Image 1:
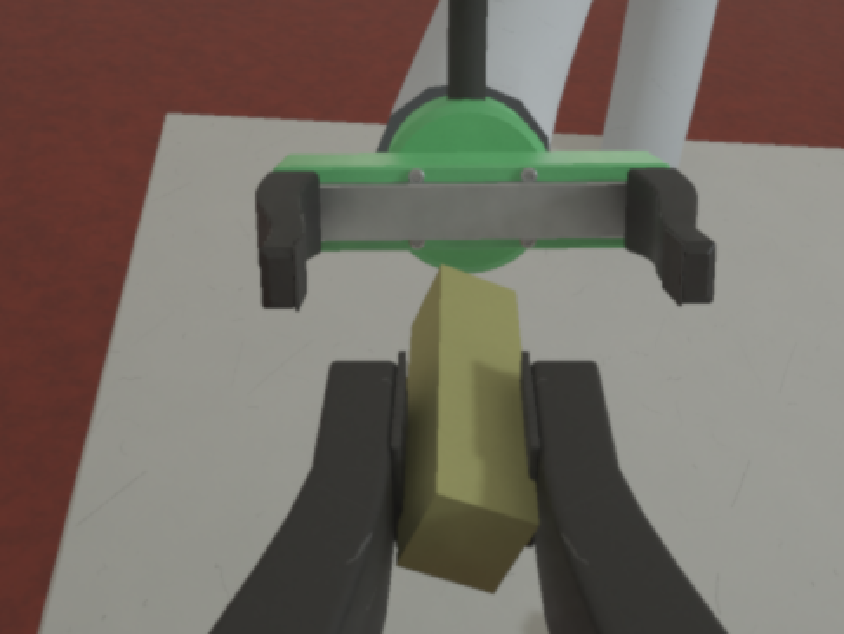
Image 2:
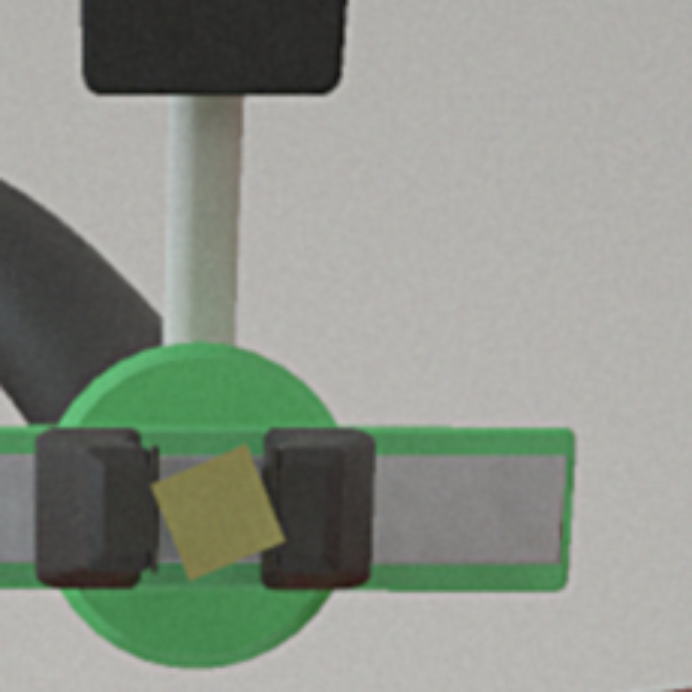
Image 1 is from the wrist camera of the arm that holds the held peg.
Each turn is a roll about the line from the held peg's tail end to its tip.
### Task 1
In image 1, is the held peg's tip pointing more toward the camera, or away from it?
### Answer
Away
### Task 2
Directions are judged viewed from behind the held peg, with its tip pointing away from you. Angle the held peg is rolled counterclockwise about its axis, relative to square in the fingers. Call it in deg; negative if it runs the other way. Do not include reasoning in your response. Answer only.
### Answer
-23.0
